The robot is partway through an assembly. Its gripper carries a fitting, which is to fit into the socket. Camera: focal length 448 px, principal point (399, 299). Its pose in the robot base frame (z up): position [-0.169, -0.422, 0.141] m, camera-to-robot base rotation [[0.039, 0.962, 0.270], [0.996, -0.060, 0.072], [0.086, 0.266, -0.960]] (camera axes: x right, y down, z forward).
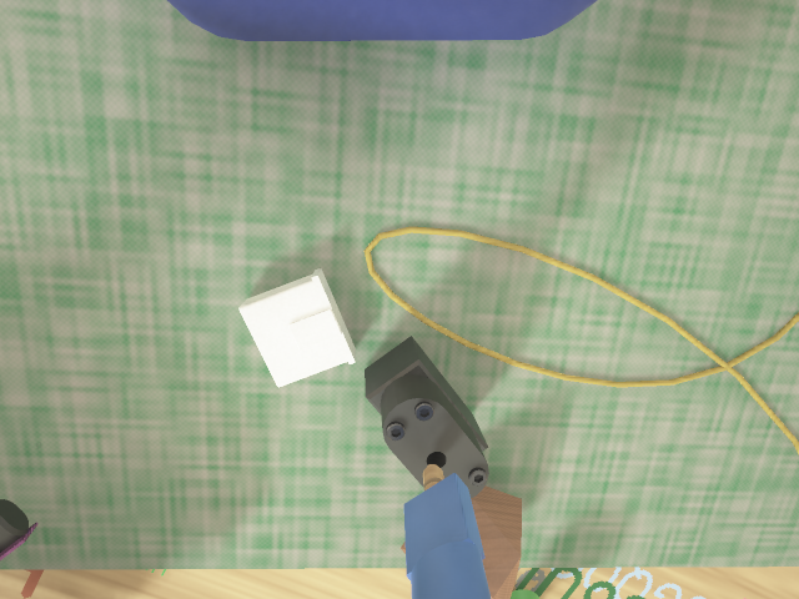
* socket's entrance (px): (436, 460)
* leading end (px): (432, 468)
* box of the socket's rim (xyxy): [426, 451, 446, 469]
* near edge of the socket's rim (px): (434, 451)
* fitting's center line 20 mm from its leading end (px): (439, 525)
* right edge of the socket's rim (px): (446, 457)
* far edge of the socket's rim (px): (438, 468)
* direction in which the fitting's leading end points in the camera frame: [-0.02, -0.27, 0.96]
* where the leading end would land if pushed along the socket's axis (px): (430, 461)
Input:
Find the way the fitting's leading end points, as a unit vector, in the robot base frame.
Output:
[0.00, 0.07, -1.00]
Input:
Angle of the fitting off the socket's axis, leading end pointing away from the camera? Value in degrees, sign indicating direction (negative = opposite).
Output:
1
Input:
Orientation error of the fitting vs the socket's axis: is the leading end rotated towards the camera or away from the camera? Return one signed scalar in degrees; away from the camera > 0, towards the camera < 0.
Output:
1
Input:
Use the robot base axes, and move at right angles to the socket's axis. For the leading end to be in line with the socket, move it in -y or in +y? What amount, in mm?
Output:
2 mm +y
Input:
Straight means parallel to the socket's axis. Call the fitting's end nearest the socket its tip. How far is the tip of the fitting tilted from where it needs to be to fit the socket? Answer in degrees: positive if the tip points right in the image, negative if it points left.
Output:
+4°
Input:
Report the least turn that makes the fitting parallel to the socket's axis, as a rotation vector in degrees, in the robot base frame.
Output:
[-4, 0, 0]
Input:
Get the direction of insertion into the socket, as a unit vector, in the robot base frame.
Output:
[0.00, 0.00, -1.00]
